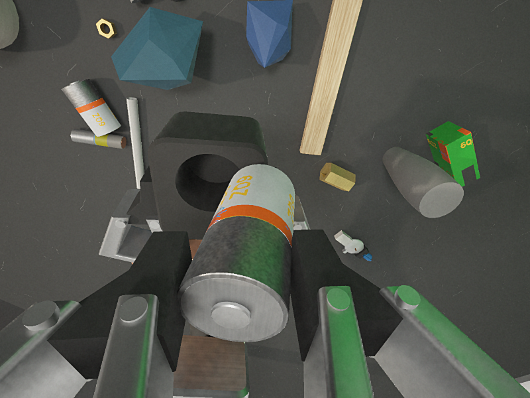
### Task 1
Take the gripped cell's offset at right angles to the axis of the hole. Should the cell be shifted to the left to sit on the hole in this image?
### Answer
Yes
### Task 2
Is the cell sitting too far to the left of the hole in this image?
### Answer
No
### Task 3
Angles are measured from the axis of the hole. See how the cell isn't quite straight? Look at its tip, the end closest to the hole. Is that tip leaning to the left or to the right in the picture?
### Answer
Right
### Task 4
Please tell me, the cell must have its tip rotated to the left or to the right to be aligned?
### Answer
To the left.
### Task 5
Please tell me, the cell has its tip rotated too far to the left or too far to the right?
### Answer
Too far to the right.
